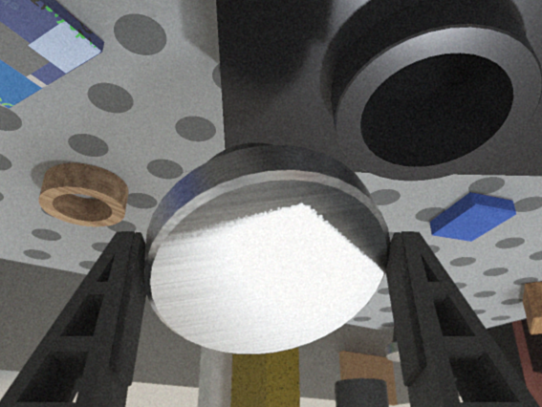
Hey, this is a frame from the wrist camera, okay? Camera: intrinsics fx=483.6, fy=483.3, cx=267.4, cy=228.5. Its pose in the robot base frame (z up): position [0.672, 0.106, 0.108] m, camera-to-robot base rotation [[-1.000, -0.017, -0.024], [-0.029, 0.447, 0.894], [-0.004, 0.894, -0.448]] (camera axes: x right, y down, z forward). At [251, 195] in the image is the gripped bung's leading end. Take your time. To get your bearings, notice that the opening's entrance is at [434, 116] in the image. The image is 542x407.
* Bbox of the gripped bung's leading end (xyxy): [190, 142, 309, 241]
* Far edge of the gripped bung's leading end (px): [266, 237]
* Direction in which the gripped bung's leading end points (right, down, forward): [-0.17, -0.63, 0.76]
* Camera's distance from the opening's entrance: 10.9 cm
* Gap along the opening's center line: 13.3 mm
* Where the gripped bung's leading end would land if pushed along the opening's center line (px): [252, 149]
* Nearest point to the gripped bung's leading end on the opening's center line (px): [448, 164]

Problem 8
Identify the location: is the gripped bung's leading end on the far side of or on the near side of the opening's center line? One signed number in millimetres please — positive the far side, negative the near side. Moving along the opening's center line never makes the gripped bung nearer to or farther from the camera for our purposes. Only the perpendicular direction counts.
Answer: 1.4

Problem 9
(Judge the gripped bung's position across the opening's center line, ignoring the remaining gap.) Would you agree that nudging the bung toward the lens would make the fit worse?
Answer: No

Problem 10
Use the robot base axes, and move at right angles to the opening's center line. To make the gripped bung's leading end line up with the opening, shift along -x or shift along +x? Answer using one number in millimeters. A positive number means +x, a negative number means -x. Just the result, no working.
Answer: -37.7

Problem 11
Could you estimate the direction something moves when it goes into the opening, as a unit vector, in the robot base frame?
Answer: [0.00, 0.15, -0.99]

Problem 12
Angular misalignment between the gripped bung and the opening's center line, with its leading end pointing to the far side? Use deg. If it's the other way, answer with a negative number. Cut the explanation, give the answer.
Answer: 12.9

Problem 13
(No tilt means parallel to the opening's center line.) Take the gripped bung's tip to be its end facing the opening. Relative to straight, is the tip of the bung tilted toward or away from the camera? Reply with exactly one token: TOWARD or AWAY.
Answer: AWAY

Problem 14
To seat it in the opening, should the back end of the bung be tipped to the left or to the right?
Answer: left

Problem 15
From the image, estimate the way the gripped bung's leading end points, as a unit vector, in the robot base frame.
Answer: [0.16, 0.41, -0.90]
